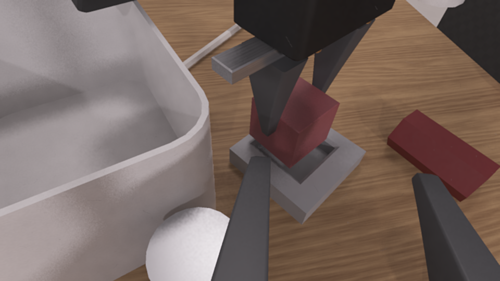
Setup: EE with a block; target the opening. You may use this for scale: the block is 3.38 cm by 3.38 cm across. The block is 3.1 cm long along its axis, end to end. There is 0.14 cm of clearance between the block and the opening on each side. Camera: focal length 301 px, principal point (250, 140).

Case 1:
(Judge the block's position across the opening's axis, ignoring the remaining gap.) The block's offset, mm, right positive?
-6 mm
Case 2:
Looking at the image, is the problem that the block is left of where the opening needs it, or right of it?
It's left of it.
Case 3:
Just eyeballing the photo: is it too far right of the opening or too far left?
It's too far left.
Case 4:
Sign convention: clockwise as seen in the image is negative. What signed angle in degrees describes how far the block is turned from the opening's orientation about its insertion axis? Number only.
-2.4
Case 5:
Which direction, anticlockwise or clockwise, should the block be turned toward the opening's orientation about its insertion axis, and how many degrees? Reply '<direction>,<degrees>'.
anticlockwise,2.4
